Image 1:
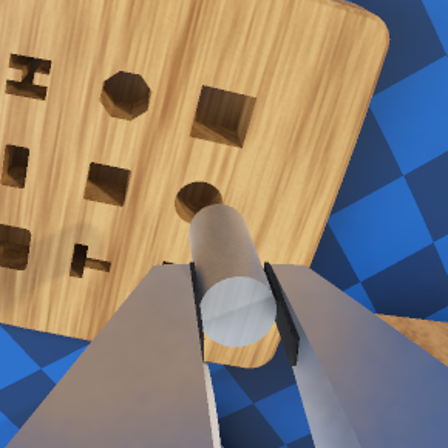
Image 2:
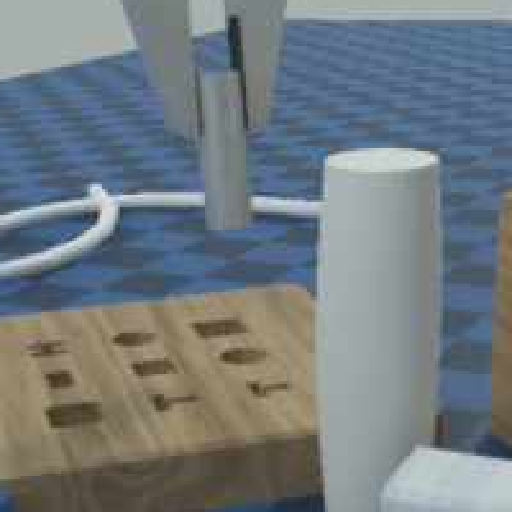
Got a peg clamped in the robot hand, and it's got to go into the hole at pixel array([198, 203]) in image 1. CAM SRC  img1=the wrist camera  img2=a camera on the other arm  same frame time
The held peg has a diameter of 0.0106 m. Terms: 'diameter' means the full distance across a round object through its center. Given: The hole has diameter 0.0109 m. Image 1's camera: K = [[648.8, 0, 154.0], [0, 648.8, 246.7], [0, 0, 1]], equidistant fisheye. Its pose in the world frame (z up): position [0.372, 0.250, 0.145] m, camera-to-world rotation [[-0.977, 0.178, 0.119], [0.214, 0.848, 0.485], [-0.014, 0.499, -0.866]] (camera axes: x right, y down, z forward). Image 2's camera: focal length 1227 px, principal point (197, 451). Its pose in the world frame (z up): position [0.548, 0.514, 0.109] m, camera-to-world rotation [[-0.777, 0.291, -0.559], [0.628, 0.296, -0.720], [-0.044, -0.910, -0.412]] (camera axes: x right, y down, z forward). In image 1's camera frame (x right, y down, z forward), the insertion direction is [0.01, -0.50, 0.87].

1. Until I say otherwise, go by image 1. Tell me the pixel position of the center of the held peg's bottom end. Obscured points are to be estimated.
(218, 231)
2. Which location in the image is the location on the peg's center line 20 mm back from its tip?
(228, 275)
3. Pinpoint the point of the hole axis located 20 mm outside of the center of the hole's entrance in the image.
(203, 248)
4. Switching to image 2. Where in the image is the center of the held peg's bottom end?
(230, 226)
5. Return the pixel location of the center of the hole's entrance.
(243, 355)
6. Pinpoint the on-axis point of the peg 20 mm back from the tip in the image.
(221, 134)
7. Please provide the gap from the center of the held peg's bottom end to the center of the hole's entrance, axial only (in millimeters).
27.8
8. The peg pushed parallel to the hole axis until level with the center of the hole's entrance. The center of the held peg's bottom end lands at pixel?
(234, 344)
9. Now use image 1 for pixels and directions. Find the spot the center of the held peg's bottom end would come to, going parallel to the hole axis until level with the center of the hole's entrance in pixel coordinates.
(208, 171)
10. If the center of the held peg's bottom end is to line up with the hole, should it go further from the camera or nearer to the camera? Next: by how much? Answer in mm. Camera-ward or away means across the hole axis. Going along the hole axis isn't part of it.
7.6 mm further
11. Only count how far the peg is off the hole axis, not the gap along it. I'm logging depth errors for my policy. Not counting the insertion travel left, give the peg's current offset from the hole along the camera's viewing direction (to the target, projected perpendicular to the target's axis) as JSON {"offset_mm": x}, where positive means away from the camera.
{"offset_mm": -7.6}
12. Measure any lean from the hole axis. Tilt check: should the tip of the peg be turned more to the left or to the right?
right
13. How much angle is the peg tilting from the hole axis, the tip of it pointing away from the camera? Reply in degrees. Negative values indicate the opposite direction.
+9.2
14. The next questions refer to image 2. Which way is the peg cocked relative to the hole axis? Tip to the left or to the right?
Right
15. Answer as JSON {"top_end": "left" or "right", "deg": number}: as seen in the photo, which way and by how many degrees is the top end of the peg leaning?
{"top_end": "left", "deg": 4.1}
